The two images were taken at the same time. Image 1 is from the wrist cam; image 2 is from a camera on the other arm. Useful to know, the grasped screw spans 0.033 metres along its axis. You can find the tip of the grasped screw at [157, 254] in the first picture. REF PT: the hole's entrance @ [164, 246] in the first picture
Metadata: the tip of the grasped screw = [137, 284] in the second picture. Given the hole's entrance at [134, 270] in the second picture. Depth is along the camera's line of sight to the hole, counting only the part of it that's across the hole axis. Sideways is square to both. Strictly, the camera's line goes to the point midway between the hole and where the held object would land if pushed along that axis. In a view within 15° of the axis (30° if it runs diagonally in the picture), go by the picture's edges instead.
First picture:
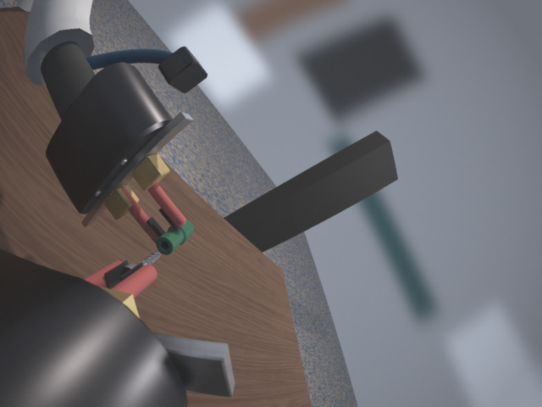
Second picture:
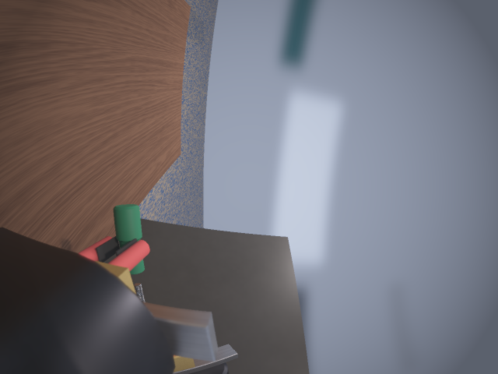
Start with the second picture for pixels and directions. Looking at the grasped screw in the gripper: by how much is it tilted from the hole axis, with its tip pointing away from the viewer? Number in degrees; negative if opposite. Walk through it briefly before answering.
Tip at [137, 284]
10 mm back along its center line: [140, 297]
If it were straight, that would be at [140, 297]
The difference has a component of 0.7 px toward the viewer
At about 0.76 px/mm, that's 0.7 / 0.76 = 0.9 mm
Its back end leans asin(0.9 / 10) = 5° that way, so its tip points away from the viewer
So: 5
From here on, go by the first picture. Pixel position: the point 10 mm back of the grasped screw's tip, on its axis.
[149, 260]
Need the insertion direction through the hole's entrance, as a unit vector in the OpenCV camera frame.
[0.00, -0.21, 0.98]
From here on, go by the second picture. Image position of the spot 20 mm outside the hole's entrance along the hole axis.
[140, 296]
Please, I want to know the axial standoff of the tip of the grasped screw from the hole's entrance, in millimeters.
10.9
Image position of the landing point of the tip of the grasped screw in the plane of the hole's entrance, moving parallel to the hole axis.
[134, 269]
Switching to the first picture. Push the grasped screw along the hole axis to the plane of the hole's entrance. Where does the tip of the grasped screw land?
[164, 248]
